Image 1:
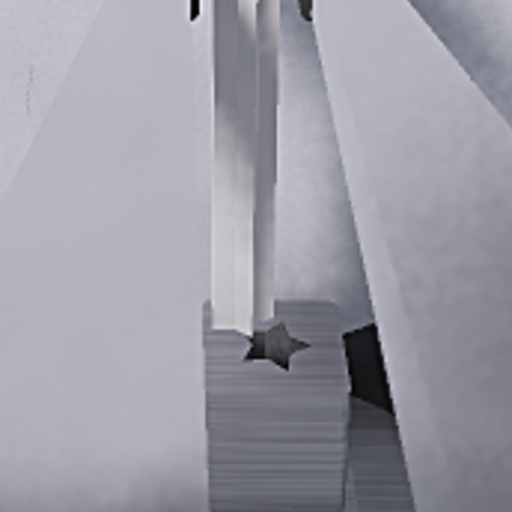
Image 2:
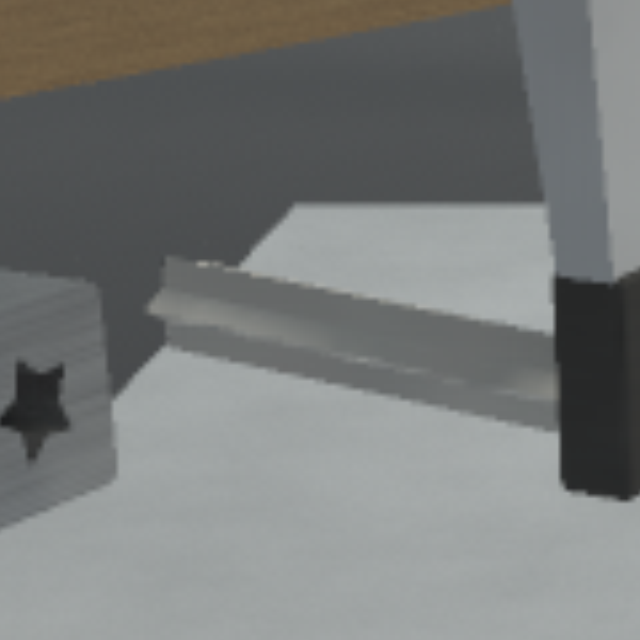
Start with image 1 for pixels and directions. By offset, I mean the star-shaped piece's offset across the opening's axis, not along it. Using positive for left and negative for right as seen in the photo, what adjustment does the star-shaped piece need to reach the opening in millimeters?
-5.2 mm

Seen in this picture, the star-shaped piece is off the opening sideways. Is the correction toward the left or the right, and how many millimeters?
Toward the right, 5.2 mm

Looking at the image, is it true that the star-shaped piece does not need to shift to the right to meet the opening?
No

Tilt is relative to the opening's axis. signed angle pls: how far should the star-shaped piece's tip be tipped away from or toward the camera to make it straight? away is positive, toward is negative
+4°

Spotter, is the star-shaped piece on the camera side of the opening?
Yes

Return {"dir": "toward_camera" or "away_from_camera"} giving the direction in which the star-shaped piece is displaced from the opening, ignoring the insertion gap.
{"dir": "toward_camera"}

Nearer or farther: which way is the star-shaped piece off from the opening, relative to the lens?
Nearer
